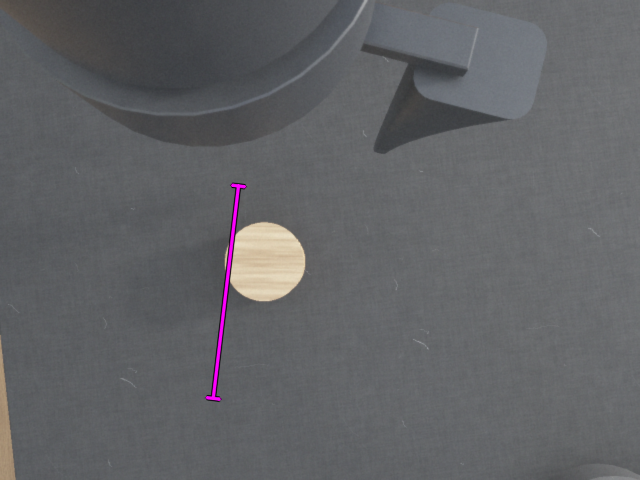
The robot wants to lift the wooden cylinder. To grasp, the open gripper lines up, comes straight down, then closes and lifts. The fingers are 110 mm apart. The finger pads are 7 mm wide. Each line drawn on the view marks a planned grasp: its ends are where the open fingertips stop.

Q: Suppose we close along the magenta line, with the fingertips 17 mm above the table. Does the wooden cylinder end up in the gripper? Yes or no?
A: No

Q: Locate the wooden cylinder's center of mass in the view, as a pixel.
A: (267, 261)
